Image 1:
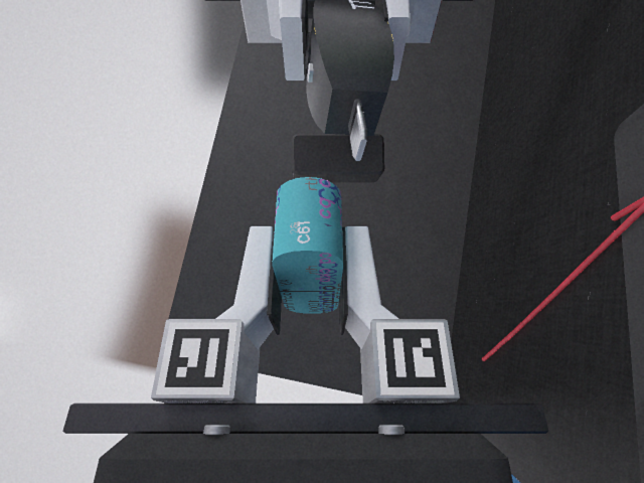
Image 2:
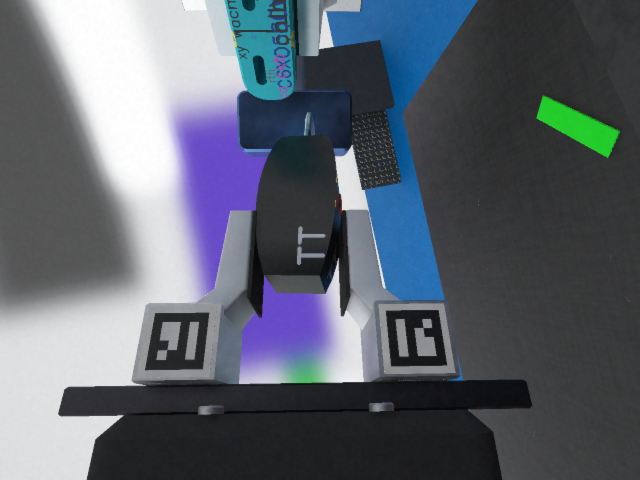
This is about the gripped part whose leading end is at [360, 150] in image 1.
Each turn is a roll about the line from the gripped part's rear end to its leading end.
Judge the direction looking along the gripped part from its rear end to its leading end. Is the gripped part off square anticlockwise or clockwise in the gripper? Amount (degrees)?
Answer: 7.5° anticlockwise
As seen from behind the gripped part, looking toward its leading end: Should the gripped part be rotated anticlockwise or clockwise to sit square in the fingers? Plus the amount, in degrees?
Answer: 7.5° clockwise
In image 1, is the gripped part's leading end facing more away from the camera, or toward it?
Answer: toward
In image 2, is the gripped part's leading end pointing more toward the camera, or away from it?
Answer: away
